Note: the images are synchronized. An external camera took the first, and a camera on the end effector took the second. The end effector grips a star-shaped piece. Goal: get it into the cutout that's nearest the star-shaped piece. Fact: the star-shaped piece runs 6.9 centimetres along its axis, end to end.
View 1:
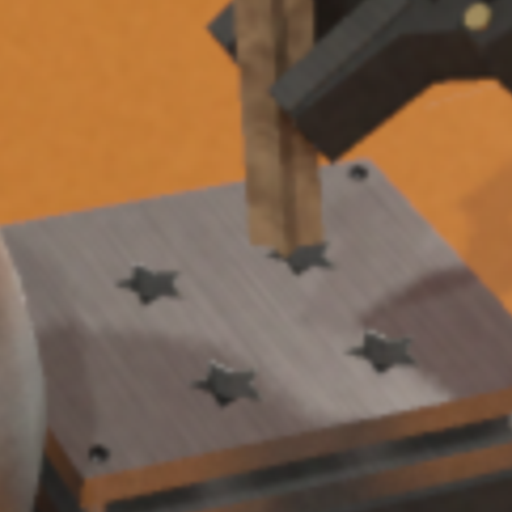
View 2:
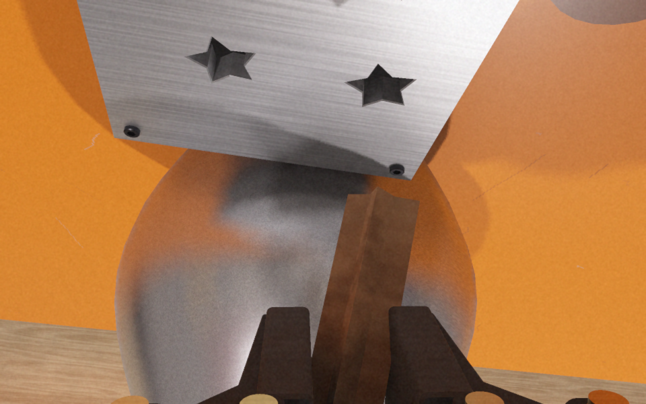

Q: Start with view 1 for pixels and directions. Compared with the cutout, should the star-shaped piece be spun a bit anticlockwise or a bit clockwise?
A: clockwise

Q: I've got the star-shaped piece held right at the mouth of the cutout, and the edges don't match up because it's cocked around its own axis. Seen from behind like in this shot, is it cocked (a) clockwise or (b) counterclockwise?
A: b

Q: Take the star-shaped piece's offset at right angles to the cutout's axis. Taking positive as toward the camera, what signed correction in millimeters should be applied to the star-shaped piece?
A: +4.3 mm

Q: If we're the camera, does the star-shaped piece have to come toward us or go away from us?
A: toward us

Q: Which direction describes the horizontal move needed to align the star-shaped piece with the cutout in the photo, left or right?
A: Left

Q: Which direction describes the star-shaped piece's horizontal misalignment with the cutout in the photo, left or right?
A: Right

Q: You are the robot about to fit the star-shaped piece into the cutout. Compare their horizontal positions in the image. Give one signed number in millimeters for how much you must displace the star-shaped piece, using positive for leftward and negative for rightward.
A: +7.0 mm

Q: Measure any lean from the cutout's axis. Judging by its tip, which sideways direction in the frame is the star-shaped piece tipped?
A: Right

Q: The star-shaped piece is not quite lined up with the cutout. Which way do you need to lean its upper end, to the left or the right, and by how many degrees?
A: To the right, 10°

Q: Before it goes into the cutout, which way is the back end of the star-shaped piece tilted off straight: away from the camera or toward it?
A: The back end is tilted 2° away from the camera.

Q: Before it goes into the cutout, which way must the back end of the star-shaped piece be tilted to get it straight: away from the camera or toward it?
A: The back end must be tilted 2° toward the camera.

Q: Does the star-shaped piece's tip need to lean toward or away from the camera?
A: It needs to lean away from the camera.
